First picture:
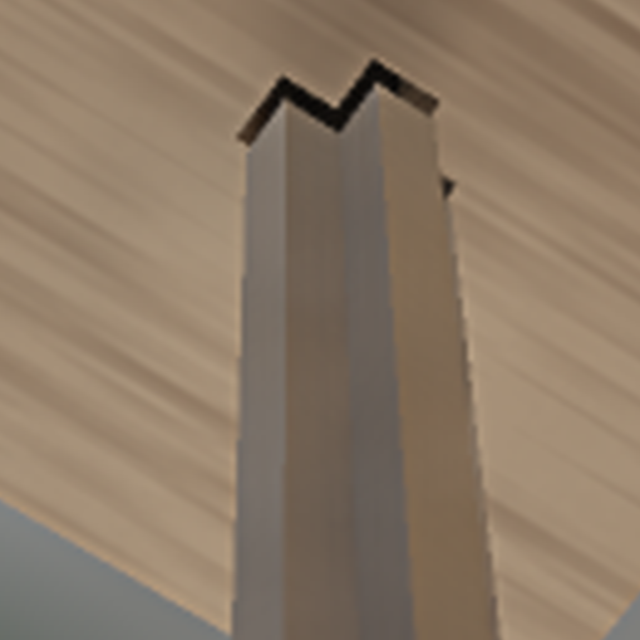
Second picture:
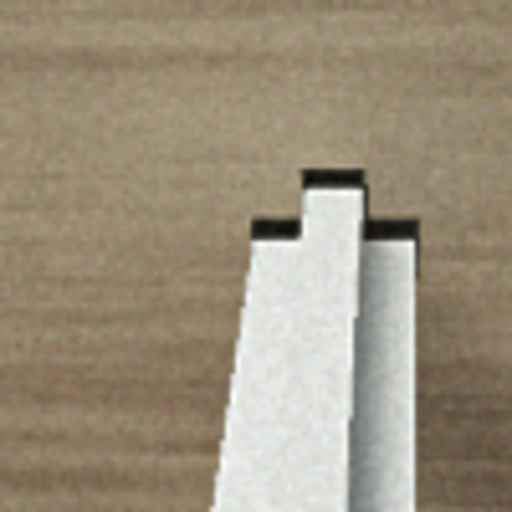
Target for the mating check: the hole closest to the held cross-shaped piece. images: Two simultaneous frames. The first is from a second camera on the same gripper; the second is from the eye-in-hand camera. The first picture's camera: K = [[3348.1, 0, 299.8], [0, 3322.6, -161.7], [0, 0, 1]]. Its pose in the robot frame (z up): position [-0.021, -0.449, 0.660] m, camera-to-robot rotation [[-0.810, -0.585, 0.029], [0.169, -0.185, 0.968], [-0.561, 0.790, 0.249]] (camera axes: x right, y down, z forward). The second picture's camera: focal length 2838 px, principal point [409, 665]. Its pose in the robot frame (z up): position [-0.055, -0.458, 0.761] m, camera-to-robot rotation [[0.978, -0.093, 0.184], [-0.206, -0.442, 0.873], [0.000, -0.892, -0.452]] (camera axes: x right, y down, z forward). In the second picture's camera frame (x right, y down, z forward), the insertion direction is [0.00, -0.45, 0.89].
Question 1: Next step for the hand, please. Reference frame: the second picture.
It's lined up and straight, so push it straight in.
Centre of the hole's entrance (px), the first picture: [346, 161]
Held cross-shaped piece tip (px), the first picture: [348, 178]
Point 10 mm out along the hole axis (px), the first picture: [350, 252]
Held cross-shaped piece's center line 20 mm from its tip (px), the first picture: [357, 380]
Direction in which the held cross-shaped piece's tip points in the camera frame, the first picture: [0.00, -0.30, 0.95]
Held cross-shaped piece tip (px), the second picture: [334, 265]
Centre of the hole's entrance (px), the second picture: [334, 250]
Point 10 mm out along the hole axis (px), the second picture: [330, 309]
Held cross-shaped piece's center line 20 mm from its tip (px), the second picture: [325, 394]
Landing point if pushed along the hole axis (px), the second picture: [335, 252]
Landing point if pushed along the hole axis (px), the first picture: [347, 158]
